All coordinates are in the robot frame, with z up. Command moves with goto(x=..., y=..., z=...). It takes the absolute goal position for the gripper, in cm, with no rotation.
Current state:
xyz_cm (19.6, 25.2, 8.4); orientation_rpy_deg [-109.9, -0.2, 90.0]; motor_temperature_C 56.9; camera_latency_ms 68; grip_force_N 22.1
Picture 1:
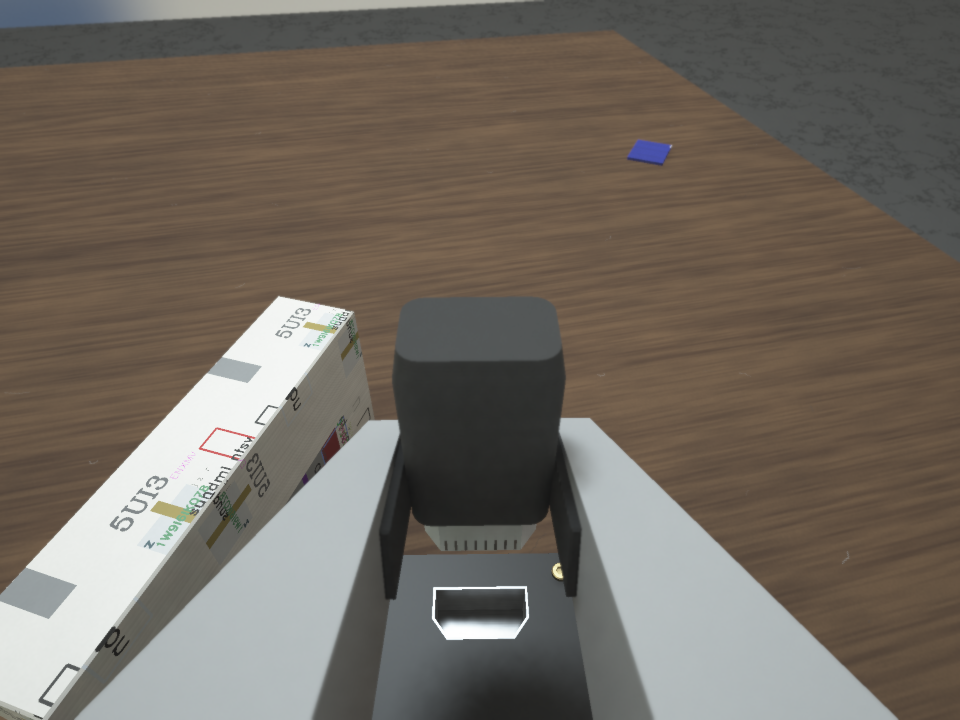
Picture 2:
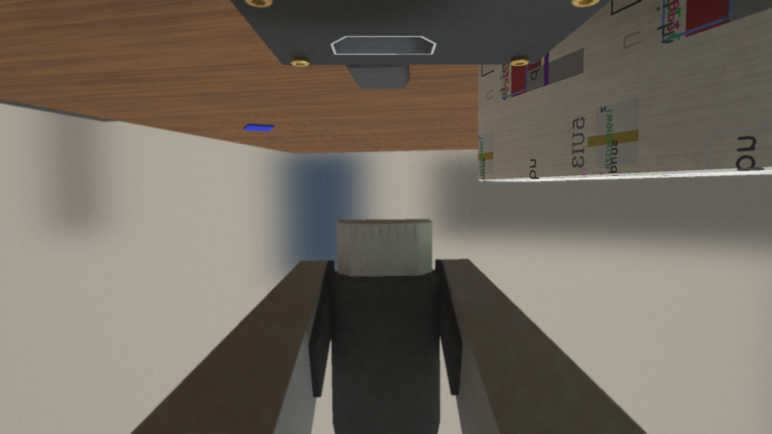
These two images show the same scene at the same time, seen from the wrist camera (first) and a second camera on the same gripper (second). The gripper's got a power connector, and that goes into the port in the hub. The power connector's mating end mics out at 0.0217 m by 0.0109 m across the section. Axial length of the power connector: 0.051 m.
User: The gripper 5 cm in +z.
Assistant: goto(x=19.6, y=25.2, z=13.4)
